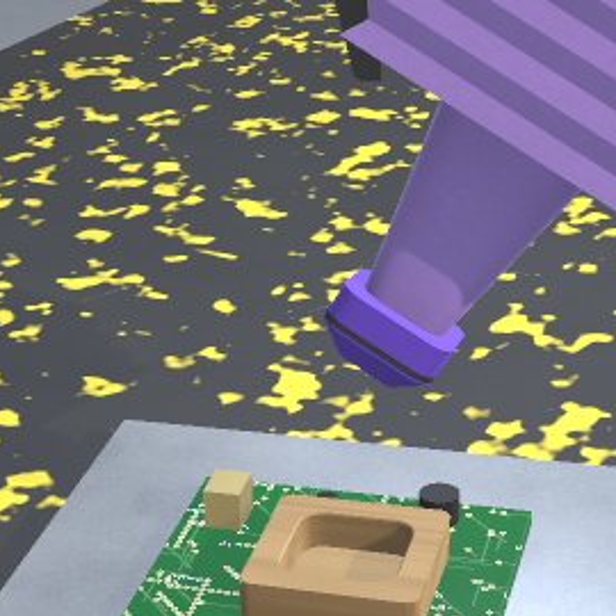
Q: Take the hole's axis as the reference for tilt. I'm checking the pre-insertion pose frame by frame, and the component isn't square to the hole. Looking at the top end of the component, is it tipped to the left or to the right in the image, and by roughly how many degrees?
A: To the right, about 31°

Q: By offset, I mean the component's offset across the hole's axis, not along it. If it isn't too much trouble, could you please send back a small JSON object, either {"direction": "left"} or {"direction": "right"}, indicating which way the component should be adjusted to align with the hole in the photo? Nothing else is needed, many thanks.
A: {"direction": "left"}

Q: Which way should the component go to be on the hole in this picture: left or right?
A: left

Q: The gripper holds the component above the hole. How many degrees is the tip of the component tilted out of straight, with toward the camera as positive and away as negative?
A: +7°
